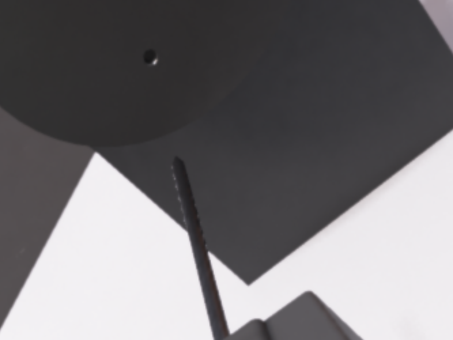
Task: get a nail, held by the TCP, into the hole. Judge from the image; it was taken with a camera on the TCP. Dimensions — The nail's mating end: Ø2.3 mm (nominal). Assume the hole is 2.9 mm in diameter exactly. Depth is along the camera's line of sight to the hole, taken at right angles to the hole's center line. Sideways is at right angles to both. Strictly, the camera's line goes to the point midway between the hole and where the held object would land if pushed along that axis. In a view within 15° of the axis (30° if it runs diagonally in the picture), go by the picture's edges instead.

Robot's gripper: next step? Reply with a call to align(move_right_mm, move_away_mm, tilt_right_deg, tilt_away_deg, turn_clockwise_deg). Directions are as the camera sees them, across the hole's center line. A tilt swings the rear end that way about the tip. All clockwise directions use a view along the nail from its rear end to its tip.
align(-0.1, 0.2, 0, 0, 0)
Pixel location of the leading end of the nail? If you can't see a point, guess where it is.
[175, 156]
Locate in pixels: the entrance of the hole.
[150, 57]
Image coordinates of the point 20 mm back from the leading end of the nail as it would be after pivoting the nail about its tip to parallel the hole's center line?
[190, 215]
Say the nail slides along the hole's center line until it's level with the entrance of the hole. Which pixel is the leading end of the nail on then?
[150, 56]
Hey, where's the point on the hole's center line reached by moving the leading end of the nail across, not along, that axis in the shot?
[175, 158]
